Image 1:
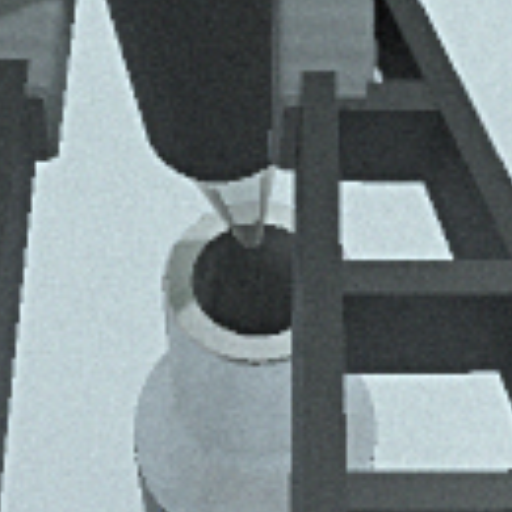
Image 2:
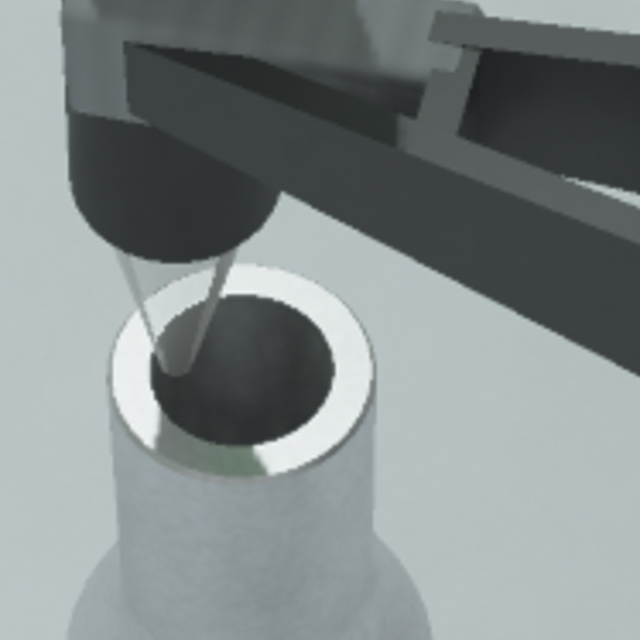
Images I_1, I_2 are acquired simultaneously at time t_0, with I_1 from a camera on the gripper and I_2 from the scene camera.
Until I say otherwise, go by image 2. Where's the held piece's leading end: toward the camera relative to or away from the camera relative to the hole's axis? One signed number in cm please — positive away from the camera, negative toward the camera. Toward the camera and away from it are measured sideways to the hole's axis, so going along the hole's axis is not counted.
0.06
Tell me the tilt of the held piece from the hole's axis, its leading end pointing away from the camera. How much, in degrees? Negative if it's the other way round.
6
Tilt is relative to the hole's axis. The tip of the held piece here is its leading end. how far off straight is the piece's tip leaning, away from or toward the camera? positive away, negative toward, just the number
+6°
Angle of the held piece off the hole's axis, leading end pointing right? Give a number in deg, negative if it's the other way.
-2
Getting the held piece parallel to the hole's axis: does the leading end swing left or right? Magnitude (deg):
2° right
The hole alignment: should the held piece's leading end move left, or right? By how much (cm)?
0.44 cm right
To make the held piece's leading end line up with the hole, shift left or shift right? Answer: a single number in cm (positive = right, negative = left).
0.44
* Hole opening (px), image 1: (257, 279)
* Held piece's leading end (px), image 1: (250, 238)
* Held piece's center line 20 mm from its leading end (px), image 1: (227, 137)
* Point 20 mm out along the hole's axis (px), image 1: (258, 169)
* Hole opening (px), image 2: (241, 369)
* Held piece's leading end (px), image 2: (176, 362)
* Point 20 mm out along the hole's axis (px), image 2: (236, 183)
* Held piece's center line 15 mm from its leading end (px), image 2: (176, 246)
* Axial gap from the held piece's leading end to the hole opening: 0.03 cm
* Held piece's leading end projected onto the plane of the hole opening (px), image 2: (176, 364)
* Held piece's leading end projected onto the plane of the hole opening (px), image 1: (250, 239)
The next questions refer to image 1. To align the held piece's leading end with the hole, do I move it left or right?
Right
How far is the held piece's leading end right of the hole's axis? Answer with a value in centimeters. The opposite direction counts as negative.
-0.07
